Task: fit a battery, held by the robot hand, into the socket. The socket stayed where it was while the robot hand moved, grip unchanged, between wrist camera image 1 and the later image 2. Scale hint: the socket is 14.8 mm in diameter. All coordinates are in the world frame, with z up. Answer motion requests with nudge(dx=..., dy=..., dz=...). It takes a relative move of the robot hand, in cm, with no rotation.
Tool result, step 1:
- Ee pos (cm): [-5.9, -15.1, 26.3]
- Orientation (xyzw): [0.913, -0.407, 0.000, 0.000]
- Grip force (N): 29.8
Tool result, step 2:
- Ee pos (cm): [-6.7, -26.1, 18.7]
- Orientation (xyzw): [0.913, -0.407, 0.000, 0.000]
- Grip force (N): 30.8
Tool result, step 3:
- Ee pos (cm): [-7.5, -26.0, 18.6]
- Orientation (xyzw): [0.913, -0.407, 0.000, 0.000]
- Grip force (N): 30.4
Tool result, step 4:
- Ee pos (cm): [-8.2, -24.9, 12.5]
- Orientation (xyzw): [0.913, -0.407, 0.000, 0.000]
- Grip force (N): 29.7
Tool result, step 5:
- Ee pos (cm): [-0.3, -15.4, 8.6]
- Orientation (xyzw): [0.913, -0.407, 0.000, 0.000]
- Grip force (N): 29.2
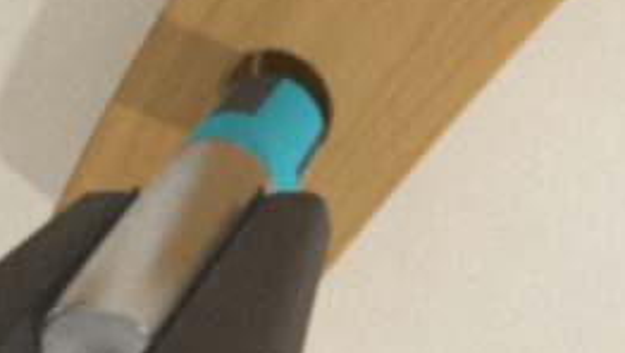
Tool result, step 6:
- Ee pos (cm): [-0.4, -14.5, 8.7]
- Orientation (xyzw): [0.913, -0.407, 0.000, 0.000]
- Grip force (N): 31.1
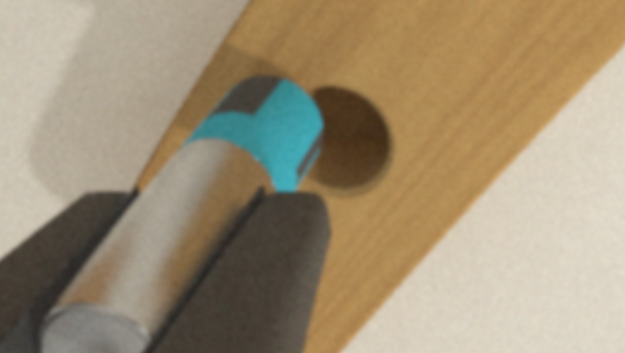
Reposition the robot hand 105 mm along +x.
nudge(dx=10.5, dy=0.0, dz=0.0)

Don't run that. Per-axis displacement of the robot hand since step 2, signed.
[6.3, 11.6, -10.0]

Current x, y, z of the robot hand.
[-0.4, -14.5, 8.7]
